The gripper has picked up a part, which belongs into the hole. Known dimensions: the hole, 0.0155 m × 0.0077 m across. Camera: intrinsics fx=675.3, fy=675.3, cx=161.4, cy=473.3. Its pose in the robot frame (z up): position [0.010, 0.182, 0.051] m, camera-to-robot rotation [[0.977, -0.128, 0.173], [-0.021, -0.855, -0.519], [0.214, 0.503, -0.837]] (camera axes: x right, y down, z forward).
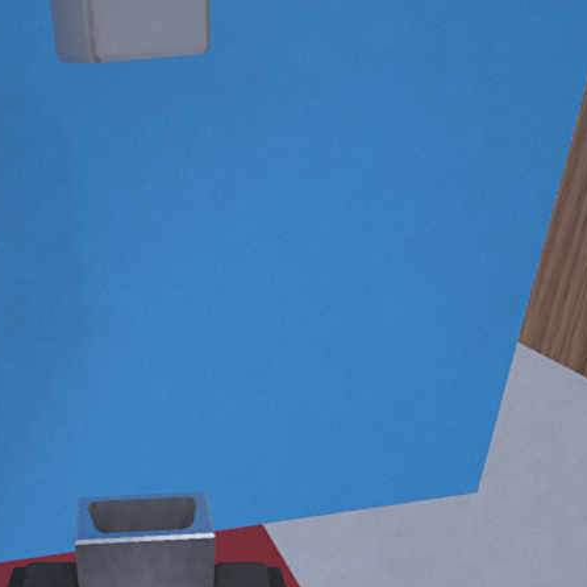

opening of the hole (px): (143, 514)

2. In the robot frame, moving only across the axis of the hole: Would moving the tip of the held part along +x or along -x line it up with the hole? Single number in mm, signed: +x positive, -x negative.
-1

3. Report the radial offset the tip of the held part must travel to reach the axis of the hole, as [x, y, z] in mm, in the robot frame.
[-0.6, 0.1, -3.6]
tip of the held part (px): (140, 57)

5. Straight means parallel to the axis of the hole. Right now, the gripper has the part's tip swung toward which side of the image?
Right

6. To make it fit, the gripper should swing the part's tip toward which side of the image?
Left
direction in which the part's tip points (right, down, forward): [0.05, 0.83, 0.56]
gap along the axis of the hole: 54 mm

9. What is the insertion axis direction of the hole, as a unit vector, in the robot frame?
[0.00, -1.00, -0.02]

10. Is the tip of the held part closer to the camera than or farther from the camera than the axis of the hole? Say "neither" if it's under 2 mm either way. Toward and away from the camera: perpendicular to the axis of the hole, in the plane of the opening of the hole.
closer

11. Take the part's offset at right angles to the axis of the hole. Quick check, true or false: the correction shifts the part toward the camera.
False
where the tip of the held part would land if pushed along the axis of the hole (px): (153, 529)

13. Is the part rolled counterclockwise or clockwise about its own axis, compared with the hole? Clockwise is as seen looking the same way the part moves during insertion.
counterclockwise

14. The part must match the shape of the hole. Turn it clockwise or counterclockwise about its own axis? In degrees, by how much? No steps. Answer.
clockwise, 22 degrees

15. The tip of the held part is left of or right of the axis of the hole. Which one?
right

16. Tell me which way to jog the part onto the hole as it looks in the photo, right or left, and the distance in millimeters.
Left, 1 millimeter
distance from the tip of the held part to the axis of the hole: 4 mm
